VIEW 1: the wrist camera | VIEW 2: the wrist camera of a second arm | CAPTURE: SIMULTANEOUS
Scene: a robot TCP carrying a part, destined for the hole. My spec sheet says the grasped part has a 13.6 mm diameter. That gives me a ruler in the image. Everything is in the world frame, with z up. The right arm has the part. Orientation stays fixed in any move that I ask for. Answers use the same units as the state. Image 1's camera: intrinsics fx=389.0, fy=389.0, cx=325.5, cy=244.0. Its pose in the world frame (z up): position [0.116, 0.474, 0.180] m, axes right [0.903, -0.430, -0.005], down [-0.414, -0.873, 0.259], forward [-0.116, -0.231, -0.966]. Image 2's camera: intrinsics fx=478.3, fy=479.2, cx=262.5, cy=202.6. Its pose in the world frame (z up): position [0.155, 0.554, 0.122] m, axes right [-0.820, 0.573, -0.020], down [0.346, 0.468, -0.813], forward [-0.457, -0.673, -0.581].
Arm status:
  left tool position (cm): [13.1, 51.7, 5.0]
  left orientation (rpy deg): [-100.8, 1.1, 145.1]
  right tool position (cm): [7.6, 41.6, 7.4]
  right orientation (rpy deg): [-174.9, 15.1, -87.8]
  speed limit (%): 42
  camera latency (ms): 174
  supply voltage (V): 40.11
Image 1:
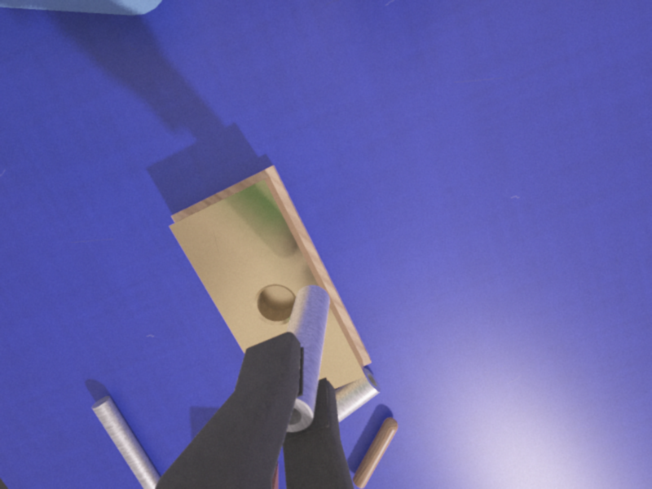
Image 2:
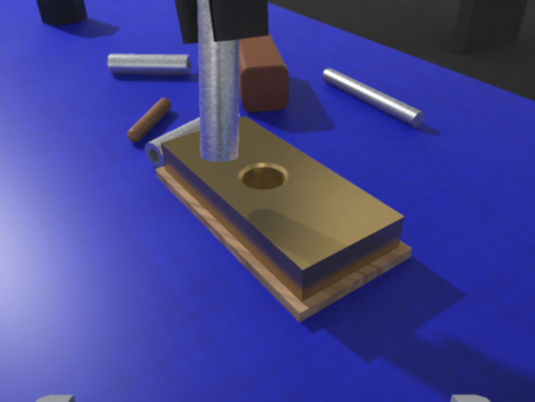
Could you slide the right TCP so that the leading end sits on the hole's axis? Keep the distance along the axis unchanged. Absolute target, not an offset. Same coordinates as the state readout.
[5.6, 41.5, 7.4]

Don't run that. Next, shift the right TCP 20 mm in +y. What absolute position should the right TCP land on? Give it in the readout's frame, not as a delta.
[7.6, 43.6, 7.4]
